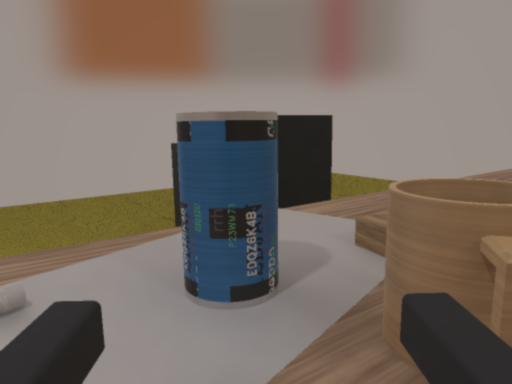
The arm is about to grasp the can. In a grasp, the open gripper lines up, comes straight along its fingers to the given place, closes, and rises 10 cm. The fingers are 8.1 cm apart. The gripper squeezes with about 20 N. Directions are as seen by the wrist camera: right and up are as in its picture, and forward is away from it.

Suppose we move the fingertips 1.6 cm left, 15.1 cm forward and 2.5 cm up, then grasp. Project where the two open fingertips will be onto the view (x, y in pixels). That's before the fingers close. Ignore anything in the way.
(170, 209) and (290, 206)

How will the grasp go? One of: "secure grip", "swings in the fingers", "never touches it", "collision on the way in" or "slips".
secure grip
